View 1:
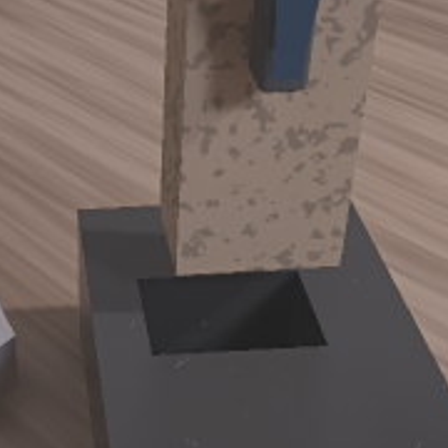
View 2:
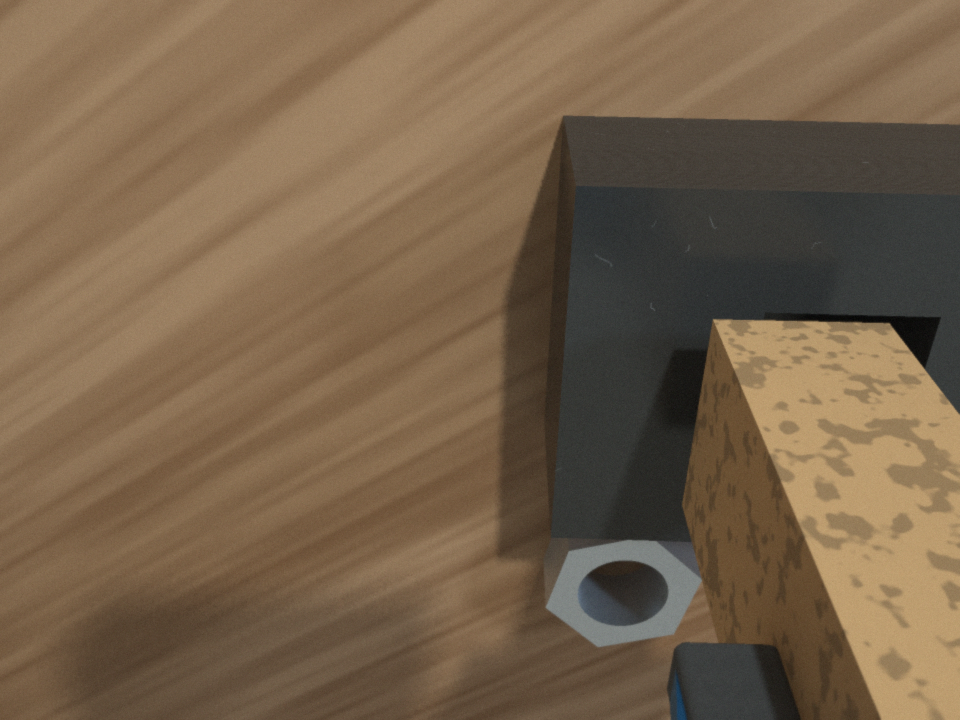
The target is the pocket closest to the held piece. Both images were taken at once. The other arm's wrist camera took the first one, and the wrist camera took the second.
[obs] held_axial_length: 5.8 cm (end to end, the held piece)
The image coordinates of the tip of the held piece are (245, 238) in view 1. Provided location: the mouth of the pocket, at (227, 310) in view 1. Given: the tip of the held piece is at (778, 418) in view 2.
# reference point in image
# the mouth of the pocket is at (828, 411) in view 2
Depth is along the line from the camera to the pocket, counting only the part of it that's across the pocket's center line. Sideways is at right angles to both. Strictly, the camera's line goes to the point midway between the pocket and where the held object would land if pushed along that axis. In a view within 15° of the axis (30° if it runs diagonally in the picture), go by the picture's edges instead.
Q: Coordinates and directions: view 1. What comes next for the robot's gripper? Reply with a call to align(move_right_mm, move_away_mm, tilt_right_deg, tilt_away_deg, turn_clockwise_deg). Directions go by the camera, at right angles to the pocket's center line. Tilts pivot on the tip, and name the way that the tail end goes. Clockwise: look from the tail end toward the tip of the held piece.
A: align(-2.0, -10.8, 0, 0, 0)
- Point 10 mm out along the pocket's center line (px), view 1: (231, 265)
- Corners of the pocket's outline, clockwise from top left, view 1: (136, 278), (297, 269), (328, 346), (151, 355)
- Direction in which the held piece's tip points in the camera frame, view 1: [0.06, 0.80, 0.60]
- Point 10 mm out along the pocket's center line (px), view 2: (851, 454)
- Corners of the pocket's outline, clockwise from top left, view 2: (765, 312), (941, 317), (884, 499), (728, 495)
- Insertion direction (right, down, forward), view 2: [0.03, -0.51, 0.86]
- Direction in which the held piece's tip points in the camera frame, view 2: [0.02, -0.51, 0.86]
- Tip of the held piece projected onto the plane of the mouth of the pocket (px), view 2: (761, 382)
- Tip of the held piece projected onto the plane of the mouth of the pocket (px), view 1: (242, 277)
